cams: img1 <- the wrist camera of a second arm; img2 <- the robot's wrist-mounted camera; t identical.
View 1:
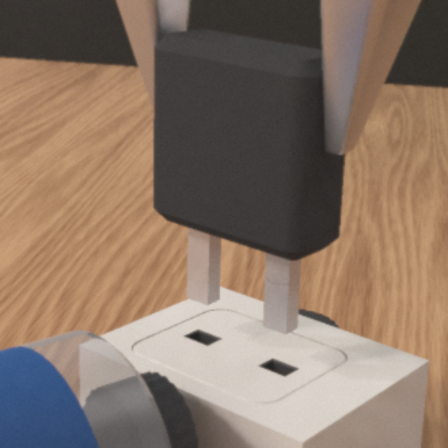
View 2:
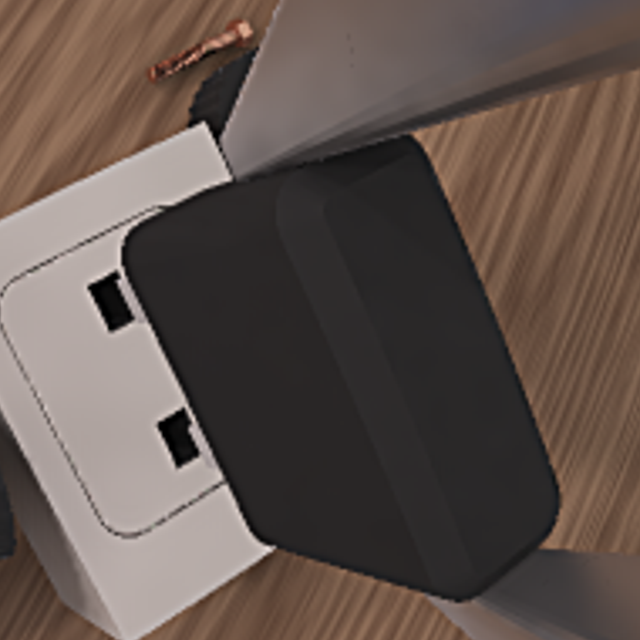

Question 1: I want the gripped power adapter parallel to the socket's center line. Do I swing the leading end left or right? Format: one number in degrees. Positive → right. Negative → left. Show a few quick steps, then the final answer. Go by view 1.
Leading end at [240, 314]
50 mm back along its center line: [248, 89]
If it were straight, that would be at [248, 89]
The difference has a component of 0.5 px right
At about 4.92 px/mm, that's 0.5 / 4.92 = 0.1 mm
Its back end leans asin(0.1 / 50) = 0° that way
So: 0
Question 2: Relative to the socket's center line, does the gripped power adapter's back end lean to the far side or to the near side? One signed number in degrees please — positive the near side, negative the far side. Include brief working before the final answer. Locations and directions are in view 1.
Leading end at [240, 314]
50 mm back along its center line: [248, 89]
If it were straight, that would be at [248, 89]
The difference has a component of 0.1 px to the near side
At about 1.02 px/mm, that's 0.1 / 1.02 = 0.1 mm
Its back end leans asin(0.1 / 50) = 0° that way
So: 0
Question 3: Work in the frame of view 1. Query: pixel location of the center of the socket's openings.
[239, 352]
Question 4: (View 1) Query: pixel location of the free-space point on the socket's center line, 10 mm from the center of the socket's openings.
[241, 310]
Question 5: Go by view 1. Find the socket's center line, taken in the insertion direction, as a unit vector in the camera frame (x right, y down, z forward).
[-0.05, 0.94, 0.33]
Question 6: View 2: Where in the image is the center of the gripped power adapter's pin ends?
[173, 369]
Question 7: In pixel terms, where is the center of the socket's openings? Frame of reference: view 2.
[148, 370]
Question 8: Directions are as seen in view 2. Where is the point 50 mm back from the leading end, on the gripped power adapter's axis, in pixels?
[390, 370]
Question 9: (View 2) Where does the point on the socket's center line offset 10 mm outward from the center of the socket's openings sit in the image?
[176, 370]
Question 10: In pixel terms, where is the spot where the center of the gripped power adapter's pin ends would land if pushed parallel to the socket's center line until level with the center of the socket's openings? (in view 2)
[148, 369]
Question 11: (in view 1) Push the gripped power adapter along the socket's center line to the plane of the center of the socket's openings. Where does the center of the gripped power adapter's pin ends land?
[239, 351]
